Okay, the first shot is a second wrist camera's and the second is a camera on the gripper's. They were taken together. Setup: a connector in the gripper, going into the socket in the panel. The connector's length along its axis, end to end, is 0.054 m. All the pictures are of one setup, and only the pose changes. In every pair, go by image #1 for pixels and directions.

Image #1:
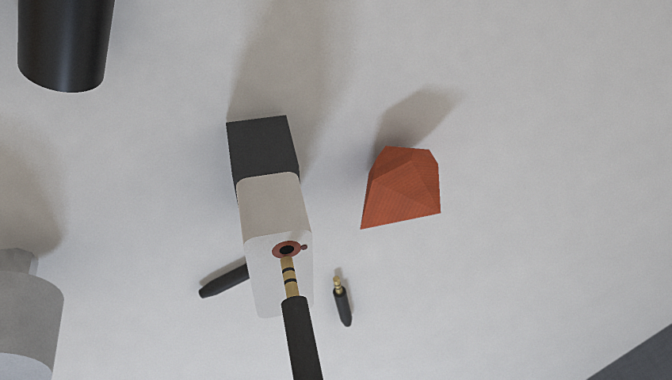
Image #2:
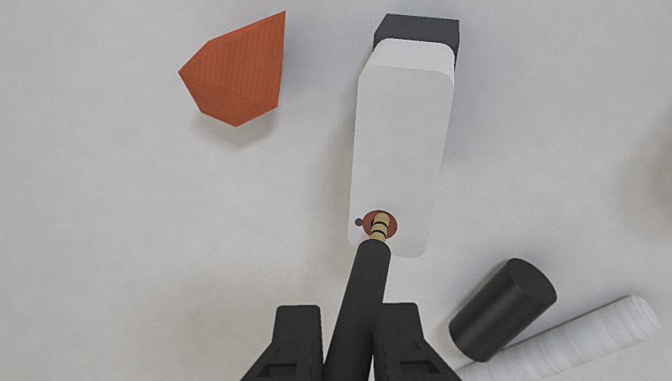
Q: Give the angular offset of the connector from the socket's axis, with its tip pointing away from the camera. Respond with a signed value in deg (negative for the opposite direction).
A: -2.5
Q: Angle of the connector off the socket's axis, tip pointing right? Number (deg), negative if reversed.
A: 0.4
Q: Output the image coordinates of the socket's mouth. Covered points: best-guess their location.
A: (286,249)
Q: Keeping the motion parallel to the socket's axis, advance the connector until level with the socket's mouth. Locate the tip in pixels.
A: (285,255)
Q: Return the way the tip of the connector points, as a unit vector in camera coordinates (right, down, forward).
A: [-0.22, -0.76, 0.61]

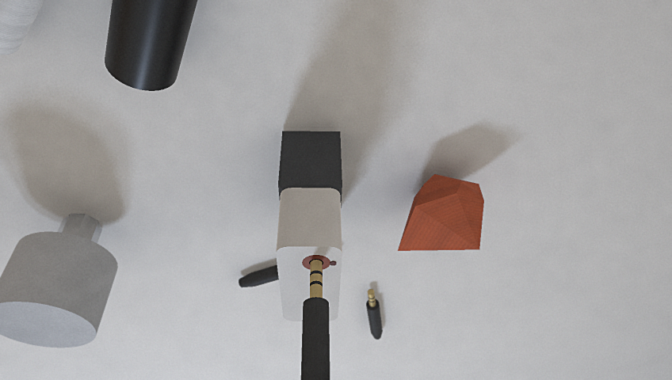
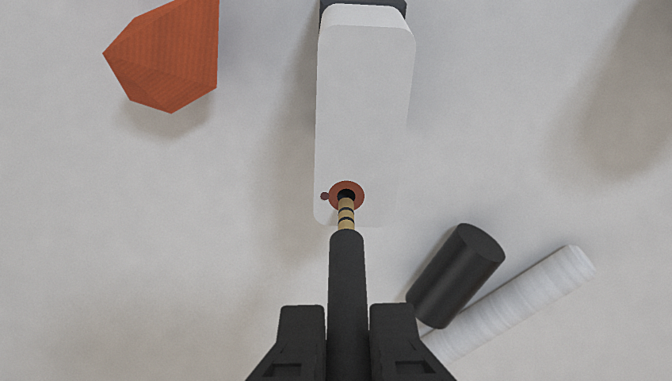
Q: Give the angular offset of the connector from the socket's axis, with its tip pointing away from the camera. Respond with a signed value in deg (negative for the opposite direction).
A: 3.2
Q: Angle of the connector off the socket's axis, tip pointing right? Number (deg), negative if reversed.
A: -0.1
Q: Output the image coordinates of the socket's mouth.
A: (316,262)
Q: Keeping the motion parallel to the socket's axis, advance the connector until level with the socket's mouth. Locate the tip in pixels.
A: (316,260)
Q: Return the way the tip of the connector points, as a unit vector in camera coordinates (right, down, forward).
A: [-0.02, -0.71, 0.70]

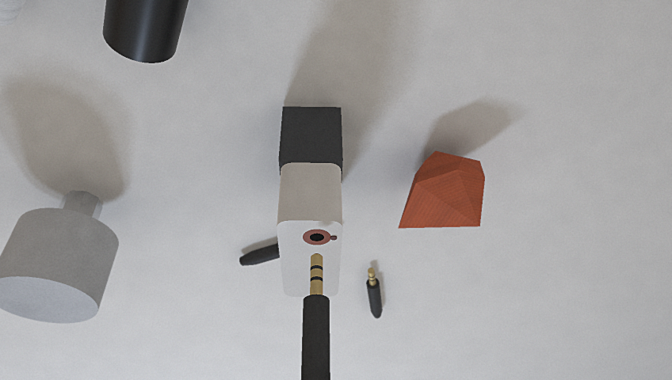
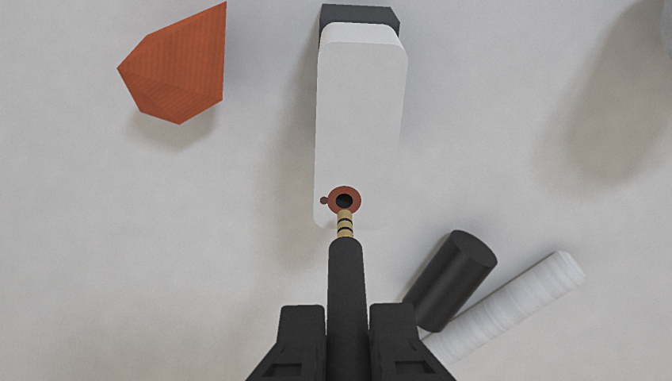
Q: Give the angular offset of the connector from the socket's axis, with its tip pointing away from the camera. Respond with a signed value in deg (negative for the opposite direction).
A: 0.0
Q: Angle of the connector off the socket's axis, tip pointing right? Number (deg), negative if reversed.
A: 0.0
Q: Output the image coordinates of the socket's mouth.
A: (316,237)
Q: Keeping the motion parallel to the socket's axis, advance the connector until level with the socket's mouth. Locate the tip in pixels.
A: (316,237)
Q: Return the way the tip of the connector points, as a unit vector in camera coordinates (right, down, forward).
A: [-0.02, -0.77, 0.64]

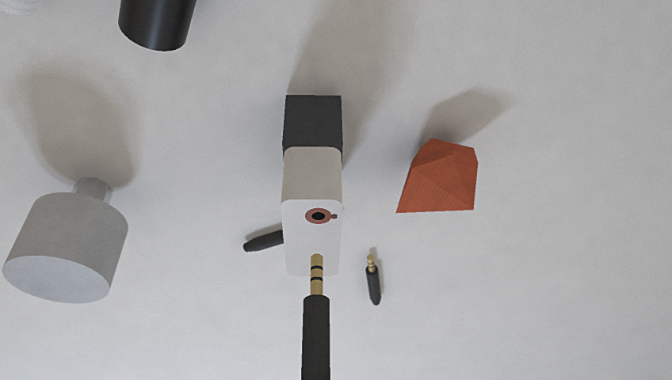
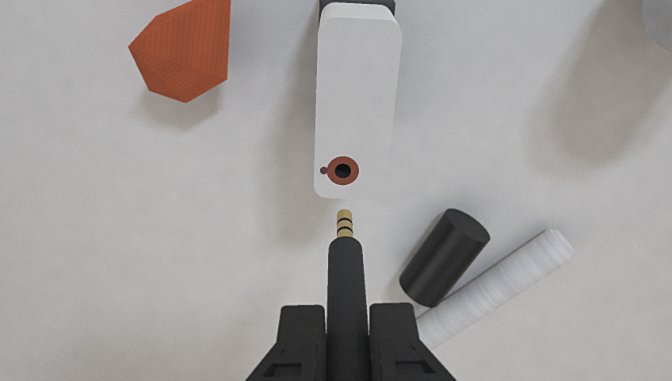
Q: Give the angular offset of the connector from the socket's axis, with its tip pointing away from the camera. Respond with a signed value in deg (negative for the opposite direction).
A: 0.1
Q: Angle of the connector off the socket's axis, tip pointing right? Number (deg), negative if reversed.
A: 0.0
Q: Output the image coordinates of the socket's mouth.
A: (318,216)
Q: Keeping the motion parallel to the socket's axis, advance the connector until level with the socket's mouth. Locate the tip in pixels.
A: (317,210)
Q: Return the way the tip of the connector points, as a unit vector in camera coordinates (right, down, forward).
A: [-0.02, -0.77, 0.64]
